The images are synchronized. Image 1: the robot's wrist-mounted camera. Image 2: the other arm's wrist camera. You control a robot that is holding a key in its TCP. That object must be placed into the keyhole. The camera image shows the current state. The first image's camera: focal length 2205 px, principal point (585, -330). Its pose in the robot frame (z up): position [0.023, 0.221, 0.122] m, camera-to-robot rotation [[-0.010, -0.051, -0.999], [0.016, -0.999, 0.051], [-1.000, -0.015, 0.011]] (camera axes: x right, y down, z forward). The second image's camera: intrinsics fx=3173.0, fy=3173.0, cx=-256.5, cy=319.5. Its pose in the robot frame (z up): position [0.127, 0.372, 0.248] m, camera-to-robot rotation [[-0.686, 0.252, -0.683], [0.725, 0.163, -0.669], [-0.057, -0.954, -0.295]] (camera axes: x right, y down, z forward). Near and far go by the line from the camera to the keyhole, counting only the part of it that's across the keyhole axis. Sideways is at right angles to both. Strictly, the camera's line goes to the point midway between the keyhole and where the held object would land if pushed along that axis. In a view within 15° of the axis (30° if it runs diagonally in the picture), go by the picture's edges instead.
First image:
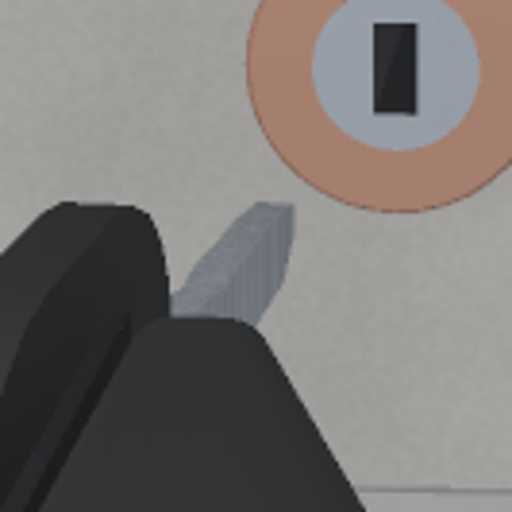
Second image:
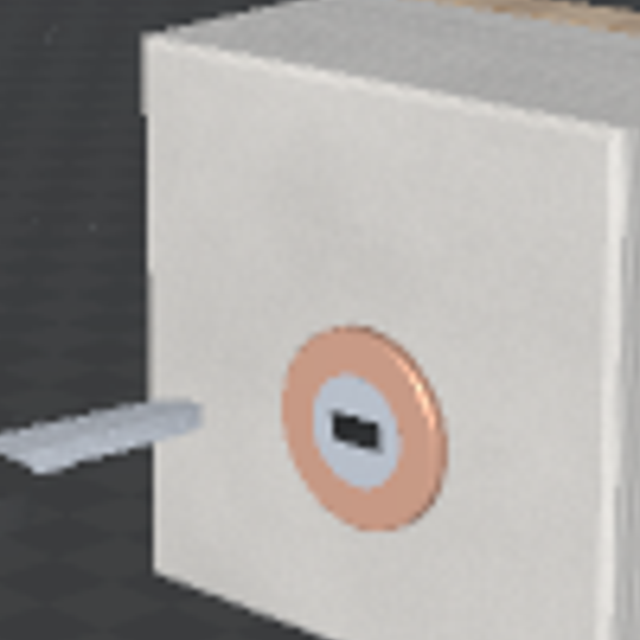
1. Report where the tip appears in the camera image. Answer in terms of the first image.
(275, 216)
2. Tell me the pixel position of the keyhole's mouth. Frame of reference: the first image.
(395, 68)
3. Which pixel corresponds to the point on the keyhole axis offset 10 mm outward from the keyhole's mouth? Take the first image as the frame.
(381, 114)
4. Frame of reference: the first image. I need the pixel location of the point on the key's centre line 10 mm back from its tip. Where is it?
(236, 275)
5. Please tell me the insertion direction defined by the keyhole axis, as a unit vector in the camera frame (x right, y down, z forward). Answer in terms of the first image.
[0.01, -0.13, 0.99]
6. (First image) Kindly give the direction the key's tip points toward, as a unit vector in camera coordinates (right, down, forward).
[0.10, -0.10, 0.99]
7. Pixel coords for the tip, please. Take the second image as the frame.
(195, 414)
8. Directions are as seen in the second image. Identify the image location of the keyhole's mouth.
(355, 431)
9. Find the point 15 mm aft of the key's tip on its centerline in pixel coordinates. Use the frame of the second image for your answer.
(86, 438)
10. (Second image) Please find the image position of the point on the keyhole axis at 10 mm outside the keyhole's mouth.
(287, 455)
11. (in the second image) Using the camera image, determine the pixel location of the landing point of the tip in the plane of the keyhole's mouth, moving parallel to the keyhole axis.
(329, 370)
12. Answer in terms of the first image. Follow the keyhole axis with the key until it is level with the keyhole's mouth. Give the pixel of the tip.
(316, 117)
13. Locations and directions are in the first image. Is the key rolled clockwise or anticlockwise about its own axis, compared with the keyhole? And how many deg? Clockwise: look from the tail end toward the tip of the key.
0°
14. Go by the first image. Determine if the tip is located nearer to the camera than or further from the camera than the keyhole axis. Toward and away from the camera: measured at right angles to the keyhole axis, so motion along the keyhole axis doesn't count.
further
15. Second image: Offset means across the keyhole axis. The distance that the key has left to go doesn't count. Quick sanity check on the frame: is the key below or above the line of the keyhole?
Above
